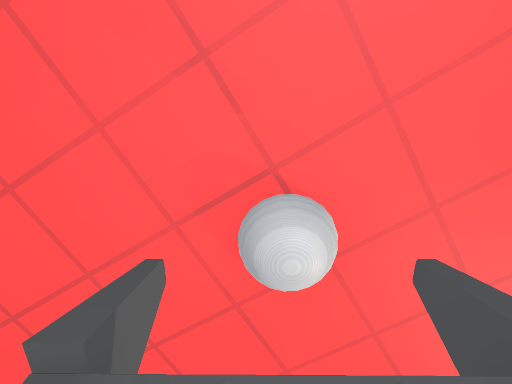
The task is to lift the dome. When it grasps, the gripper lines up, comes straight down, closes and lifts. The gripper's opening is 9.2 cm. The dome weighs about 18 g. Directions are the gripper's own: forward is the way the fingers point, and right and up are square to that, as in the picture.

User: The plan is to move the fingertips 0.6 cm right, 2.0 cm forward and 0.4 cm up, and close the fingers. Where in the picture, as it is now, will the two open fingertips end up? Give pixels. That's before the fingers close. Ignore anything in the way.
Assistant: [191, 234] and [408, 233]

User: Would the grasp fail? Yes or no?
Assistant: Yes

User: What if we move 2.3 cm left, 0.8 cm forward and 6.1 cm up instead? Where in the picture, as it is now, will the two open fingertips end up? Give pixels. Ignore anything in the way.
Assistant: [82, 97] and [362, 94]

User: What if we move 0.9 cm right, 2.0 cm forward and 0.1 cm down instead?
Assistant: [198, 245] and [412, 244]

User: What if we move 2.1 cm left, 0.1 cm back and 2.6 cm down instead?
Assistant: [119, 327] and [350, 328]

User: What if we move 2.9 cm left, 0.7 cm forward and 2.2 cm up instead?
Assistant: [86, 208] and [334, 207]

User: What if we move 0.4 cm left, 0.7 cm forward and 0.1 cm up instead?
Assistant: [159, 257] and [394, 256]

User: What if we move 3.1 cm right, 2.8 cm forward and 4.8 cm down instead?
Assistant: [252, 319] and [434, 319]
